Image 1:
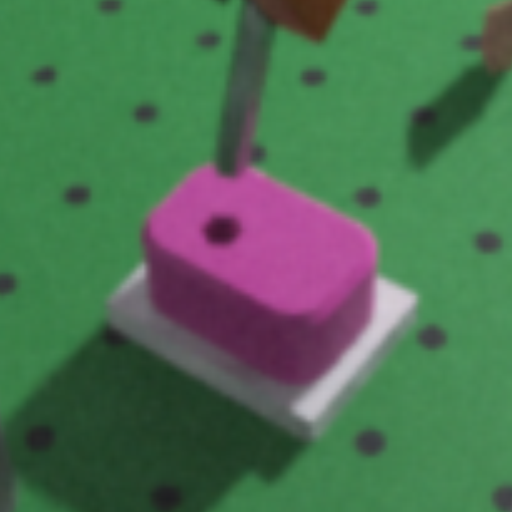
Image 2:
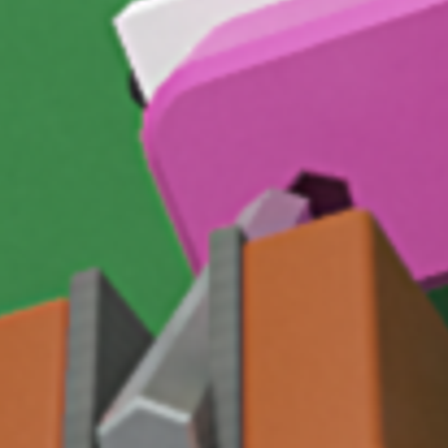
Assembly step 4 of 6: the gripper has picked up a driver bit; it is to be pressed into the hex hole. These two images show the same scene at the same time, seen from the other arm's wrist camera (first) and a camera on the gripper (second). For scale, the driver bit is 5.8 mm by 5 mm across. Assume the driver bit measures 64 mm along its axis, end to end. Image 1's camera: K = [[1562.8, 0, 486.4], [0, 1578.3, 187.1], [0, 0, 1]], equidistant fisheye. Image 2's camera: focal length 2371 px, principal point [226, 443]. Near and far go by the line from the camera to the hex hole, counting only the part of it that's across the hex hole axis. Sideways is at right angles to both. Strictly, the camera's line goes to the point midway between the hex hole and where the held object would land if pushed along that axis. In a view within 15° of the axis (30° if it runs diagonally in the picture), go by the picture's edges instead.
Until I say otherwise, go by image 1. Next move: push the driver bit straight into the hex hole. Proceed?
Not yet. Tilt the driver bit's tail end 10° left, pivoting on its tip. Twist it 10° counterclockwise, as seen from its tail end. Shift the driver bit 2.1 mm left and 2.2 mm closer to the camera. Then guide it straight in.
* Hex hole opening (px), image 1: [220, 230]
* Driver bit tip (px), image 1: [229, 168]
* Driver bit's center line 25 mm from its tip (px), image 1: [252, 47]
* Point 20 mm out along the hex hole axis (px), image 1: [214, 139]
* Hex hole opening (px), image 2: [318, 211]
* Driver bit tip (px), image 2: [279, 222]
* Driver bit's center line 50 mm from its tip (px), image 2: [186, 383]
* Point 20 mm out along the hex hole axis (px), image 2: [268, 297]
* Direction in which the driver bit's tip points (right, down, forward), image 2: [0.13, -0.27, 0.95]
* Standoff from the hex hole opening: 11.4 mm
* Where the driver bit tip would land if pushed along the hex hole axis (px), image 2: [307, 177]
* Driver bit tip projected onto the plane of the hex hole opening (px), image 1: [233, 218]

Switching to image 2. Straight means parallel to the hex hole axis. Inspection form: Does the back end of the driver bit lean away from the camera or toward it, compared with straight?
The back end leans 10° toward the camera.

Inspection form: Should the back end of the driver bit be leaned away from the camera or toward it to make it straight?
The back end should be leaned 10° away from the camera.
